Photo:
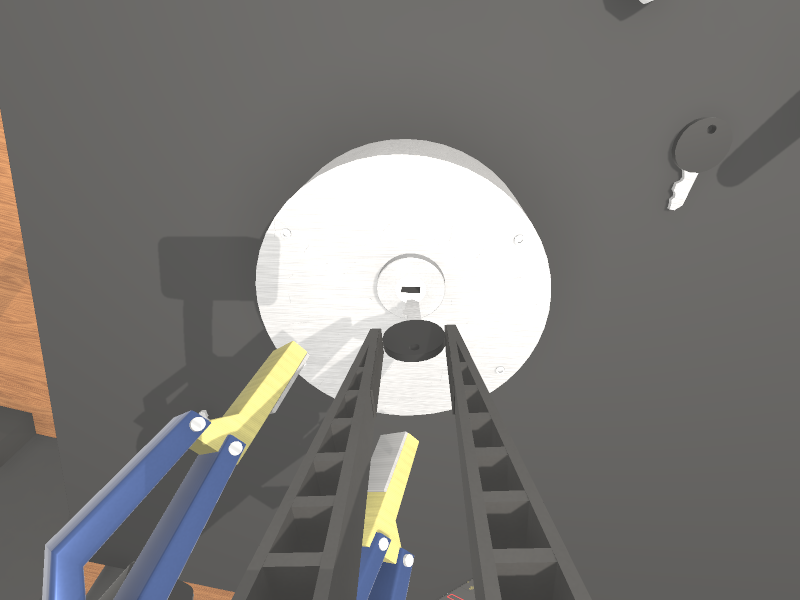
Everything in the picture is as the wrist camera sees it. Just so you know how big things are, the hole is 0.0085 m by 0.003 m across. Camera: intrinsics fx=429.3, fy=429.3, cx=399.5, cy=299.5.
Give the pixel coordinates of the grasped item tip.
[409, 301]

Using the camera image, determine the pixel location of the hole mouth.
[410, 289]

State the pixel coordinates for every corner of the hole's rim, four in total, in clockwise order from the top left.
[401, 286], [420, 287], [420, 293], [401, 292]

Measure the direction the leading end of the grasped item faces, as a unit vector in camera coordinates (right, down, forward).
[-0.03, -0.48, 0.88]

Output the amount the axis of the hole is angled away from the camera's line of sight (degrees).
27

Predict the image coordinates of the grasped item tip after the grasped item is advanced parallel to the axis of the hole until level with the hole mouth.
[410, 298]

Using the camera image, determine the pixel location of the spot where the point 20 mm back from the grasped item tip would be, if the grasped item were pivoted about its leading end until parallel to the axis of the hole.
[407, 325]

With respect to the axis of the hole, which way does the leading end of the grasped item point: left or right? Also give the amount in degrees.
5° left

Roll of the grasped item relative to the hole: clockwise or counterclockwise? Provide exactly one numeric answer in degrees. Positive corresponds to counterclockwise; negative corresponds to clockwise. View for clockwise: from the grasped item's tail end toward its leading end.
5

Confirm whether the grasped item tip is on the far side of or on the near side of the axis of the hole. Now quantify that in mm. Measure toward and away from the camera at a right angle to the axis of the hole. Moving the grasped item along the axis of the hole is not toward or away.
4.2 mm to the far side
